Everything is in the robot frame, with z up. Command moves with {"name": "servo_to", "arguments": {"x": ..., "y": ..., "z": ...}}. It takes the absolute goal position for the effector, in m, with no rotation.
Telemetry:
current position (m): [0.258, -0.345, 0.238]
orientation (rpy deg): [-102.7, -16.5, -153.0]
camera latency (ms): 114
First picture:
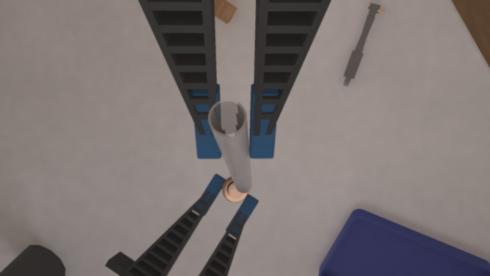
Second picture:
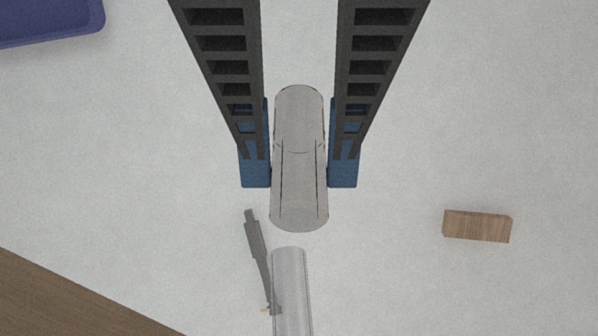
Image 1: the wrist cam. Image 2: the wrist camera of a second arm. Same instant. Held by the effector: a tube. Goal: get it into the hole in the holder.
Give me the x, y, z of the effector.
[0.258, -0.345, 0.238]
